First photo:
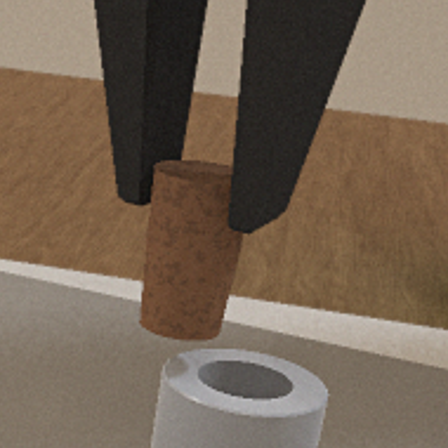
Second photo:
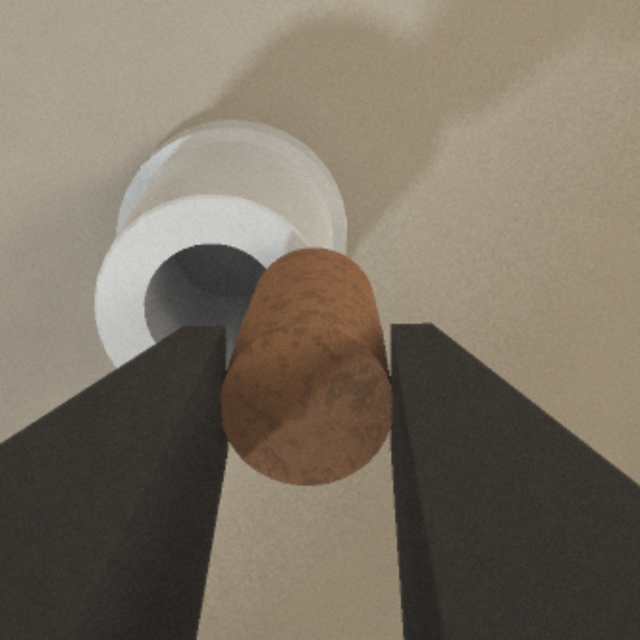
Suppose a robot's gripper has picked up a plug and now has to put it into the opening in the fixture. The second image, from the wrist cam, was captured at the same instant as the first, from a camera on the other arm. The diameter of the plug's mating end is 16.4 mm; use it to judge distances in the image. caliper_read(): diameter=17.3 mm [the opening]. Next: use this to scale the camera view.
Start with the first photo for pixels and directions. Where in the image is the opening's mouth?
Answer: x=245, y=379

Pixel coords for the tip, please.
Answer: x=179, y=326

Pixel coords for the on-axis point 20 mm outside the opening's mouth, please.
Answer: x=264, y=273

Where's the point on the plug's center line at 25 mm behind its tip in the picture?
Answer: x=202, y=190

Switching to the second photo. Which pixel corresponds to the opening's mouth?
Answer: x=212, y=308

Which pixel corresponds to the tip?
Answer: x=314, y=304

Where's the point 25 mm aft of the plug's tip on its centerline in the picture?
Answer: x=307, y=393

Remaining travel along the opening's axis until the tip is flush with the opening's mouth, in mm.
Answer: 7 mm

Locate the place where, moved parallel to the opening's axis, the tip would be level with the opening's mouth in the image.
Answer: x=315, y=284

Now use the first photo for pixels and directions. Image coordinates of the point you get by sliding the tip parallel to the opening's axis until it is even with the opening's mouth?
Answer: x=173, y=363

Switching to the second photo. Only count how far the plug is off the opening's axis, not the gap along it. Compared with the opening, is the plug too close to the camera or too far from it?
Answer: Too close

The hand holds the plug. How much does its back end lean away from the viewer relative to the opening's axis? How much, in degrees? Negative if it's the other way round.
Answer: 1

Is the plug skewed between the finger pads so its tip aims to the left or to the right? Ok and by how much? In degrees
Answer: 0 degrees
